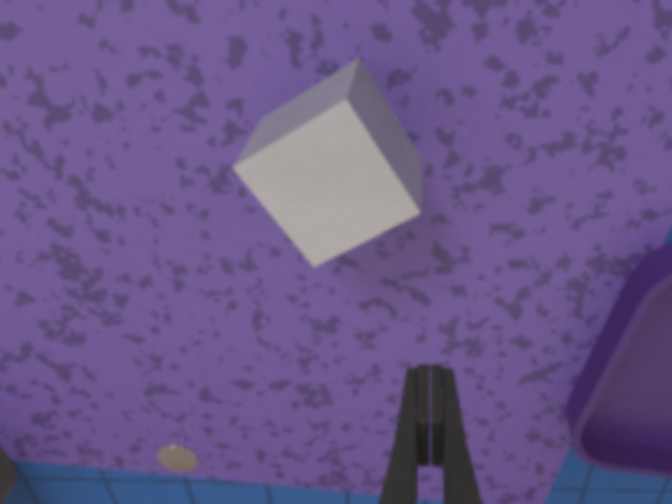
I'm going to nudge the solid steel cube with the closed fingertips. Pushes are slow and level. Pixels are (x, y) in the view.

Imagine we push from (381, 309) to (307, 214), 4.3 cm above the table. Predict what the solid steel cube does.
It slides, and turns clockwise by about 30° (seen from above).
